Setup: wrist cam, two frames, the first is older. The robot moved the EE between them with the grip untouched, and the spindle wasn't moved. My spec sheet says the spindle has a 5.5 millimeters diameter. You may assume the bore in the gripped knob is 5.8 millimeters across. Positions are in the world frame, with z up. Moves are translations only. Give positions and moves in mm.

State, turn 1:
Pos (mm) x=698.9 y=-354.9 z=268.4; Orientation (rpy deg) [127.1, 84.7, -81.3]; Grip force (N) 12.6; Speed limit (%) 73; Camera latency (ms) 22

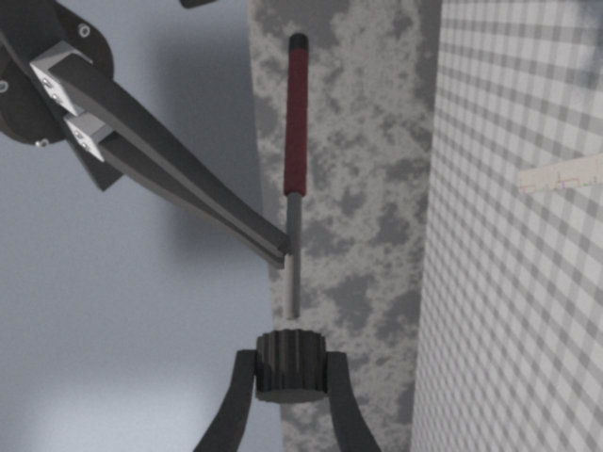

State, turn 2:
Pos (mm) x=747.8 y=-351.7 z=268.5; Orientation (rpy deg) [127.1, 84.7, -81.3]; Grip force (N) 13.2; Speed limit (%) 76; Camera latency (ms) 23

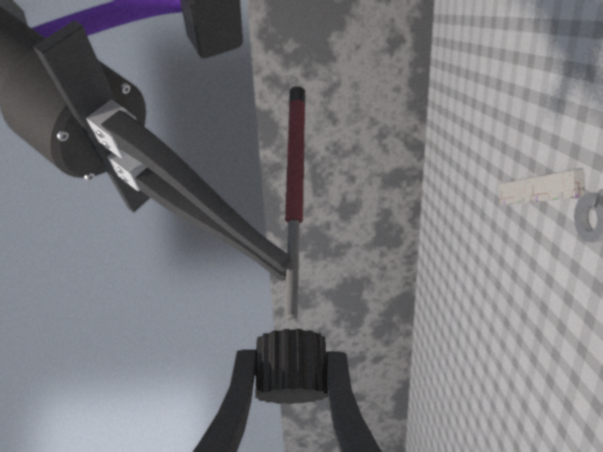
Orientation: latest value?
[127.1, 84.7, -81.3]
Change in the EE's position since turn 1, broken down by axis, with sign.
x=48.9 y=3.2 z=0.1
